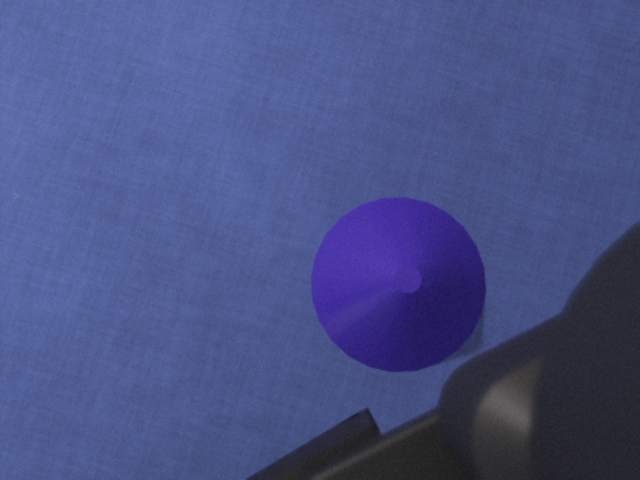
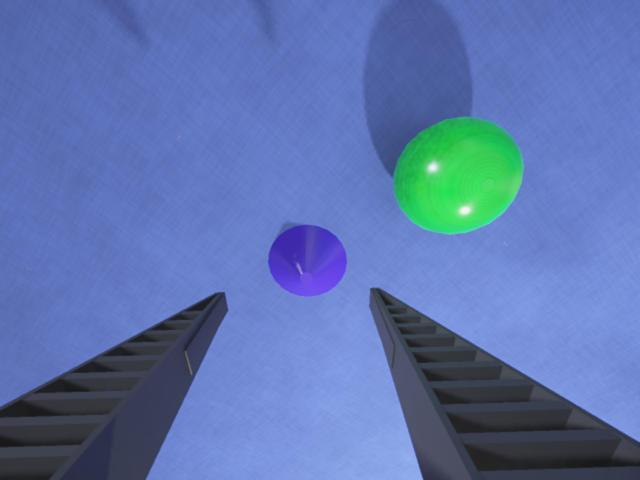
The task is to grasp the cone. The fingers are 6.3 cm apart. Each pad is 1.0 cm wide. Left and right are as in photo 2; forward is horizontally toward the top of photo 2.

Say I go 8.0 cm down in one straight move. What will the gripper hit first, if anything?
Nothing
